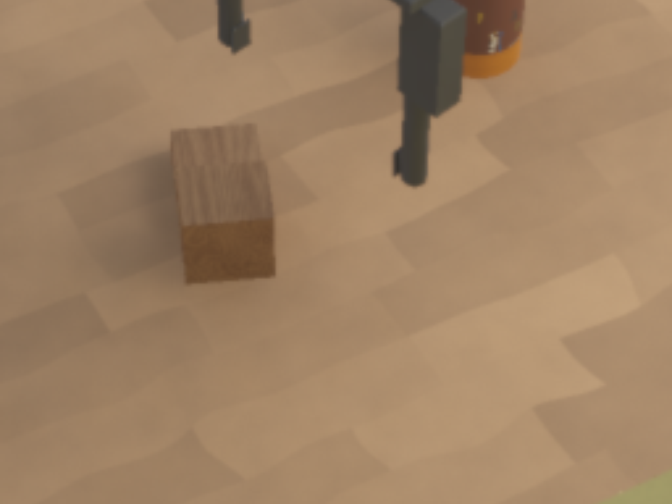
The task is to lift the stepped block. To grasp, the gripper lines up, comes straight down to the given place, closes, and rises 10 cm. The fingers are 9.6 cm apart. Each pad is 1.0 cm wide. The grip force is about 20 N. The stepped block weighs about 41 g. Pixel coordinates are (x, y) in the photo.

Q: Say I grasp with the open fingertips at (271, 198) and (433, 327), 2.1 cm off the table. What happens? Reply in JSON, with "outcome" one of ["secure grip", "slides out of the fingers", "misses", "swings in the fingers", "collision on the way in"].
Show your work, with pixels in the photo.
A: Way in: a finger hits the stepped block at (266, 162).
Answer: {"outcome": "collision on the way in"}
